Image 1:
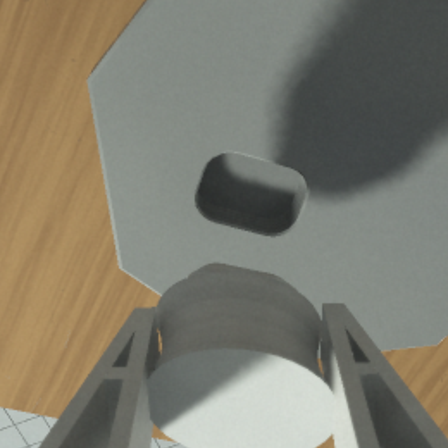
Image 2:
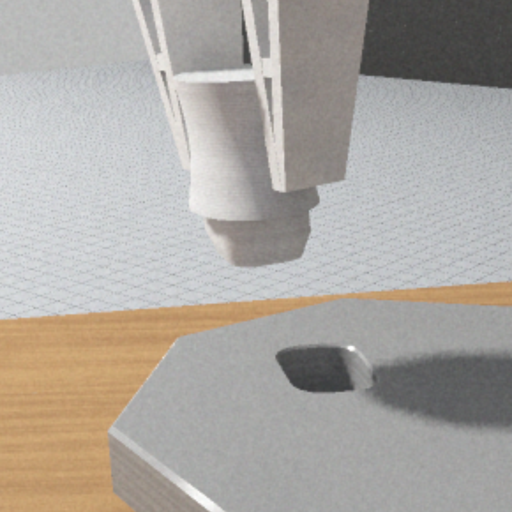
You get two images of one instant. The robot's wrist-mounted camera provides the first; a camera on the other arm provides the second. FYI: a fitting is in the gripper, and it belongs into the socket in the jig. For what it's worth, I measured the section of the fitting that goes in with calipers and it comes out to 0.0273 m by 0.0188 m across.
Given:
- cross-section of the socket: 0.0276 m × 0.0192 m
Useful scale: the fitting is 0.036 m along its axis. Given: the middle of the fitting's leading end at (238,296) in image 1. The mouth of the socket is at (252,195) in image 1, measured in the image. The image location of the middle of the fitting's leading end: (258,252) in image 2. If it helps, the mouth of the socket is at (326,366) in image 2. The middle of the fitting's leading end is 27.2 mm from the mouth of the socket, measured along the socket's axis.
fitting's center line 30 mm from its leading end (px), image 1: (240,384)
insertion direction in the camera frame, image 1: [-0.06, -0.40, 0.92]
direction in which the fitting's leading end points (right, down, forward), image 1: [0.01, -0.45, 0.89]
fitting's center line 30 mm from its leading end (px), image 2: (243,106)
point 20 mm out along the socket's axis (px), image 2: (327,281)
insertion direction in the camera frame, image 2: [-0.01, 0.90, 0.43]
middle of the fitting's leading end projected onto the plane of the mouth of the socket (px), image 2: (260,370)
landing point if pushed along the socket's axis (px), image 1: (230,243)

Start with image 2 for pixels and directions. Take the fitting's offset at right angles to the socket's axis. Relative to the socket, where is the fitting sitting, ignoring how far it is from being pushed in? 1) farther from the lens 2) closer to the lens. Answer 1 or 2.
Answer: 2

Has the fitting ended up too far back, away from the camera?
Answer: No

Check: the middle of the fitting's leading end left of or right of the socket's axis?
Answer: left

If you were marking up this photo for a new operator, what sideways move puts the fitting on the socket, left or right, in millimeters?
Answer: Right, 14.8 mm

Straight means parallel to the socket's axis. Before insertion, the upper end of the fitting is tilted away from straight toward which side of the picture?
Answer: Left

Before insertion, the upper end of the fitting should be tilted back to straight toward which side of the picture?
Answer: Right

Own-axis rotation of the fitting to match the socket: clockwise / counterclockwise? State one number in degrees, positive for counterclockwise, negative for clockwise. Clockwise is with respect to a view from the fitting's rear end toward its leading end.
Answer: -4

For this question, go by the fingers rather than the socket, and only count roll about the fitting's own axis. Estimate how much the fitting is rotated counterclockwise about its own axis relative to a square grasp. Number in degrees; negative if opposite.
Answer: -15

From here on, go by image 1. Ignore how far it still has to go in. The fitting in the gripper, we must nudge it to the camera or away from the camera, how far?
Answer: To the camera, 12.6 mm.

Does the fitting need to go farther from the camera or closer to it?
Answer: Closer to the camera, by 12.6 mm.

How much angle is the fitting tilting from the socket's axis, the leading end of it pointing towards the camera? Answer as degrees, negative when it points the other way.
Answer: 3

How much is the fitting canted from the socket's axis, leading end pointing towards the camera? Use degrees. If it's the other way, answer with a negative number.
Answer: 3

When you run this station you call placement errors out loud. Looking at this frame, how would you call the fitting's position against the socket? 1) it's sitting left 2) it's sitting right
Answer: 1
